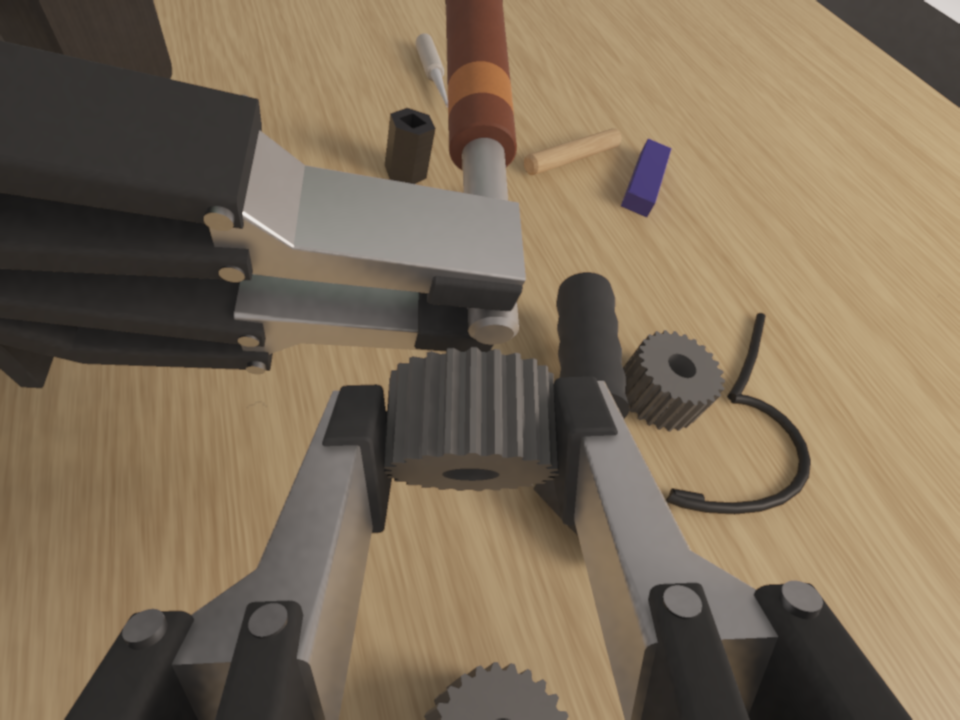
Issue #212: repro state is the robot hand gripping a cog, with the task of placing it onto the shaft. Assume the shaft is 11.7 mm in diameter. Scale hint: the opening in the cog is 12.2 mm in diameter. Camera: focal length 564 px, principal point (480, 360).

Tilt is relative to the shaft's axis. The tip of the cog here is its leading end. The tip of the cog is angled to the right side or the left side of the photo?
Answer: It is angled to the right side.
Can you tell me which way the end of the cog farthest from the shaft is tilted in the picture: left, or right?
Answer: Left
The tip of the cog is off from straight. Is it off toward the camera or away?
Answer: toward
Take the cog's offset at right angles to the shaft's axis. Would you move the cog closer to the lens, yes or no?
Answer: Yes
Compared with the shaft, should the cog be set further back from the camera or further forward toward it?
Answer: Further forward
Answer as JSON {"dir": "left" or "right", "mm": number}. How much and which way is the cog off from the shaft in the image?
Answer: {"dir": "left", "mm": 5.6}
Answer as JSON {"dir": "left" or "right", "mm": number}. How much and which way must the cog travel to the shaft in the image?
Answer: {"dir": "right", "mm": 5.6}
